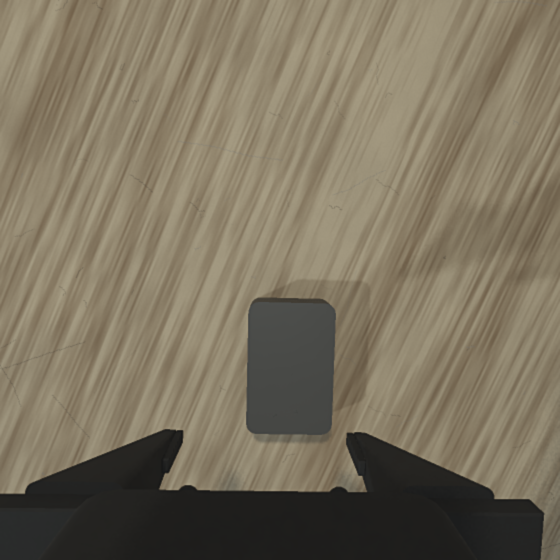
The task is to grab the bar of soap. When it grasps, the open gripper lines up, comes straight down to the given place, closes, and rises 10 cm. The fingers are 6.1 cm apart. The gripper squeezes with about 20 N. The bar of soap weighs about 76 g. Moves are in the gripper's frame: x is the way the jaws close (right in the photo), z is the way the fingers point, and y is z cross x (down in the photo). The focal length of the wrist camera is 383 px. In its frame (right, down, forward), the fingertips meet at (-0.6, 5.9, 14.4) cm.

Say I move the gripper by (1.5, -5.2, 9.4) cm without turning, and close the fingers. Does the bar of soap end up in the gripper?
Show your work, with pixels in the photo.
Open fingertips: (243, 279) and (343, 282)
Their height above the table: 1.2 cm
Way in: clear.
Between the pads: nothing. They close 0.9 cm to the side of it.
Answer: No
